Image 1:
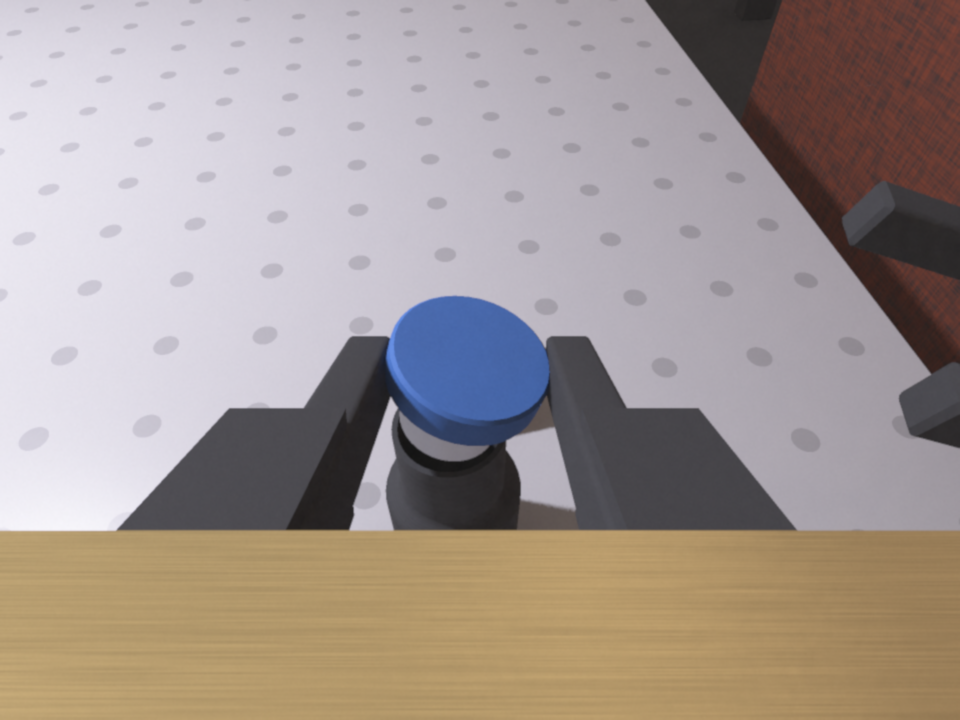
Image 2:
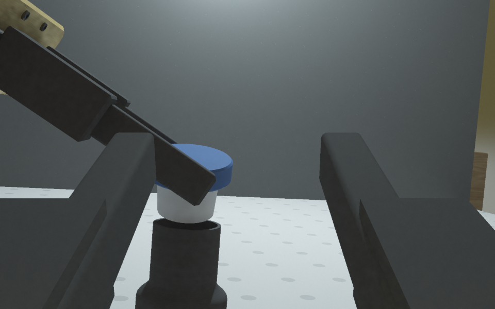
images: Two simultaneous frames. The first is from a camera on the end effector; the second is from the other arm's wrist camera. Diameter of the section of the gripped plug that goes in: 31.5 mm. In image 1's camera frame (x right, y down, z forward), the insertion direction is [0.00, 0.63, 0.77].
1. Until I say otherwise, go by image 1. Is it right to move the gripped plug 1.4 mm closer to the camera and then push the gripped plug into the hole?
Not yet. That move goes the wrong way. Swing the gripped plug's top 15° left, pivoting on its leading end. Move the gripped plug 1.4 mm farther from the camera. Then guide it straight in.
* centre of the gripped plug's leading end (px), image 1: (448,417)
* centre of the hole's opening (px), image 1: (449,426)
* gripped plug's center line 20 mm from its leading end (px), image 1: (464,377)
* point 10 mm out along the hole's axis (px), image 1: (448,407)
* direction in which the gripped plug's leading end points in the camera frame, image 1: [-0.25, 0.62, 0.74]
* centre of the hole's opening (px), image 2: (187,223)
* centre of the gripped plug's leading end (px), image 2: (185,211)
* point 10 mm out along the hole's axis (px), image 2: (188,204)
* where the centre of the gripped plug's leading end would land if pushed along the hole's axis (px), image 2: (184,223)
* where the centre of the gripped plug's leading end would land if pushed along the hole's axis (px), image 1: (449,429)
